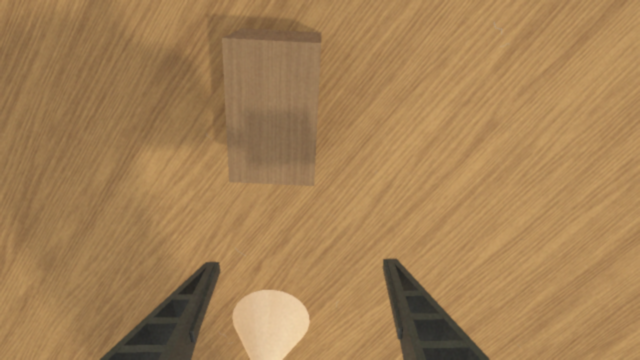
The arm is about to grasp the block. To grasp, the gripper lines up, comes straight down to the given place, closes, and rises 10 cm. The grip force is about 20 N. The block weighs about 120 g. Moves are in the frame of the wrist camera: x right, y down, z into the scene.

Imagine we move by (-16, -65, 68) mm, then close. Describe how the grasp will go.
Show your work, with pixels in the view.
Open fingertips: (220, 120) and (334, 118)
Their height above the table: 50 mm
Way in: clear.
The fingers overlap it by 4 mm from their tips.
Width at the pads: 48 mm
Once gripped, the pads press on it head-on.
Weight: about 120 g
Center of mass: (276, 104), 3 mm horizontally from the middle of where it's gripped
The pads can hold that.
Answer: It's held firmly, and lifts cleanly.
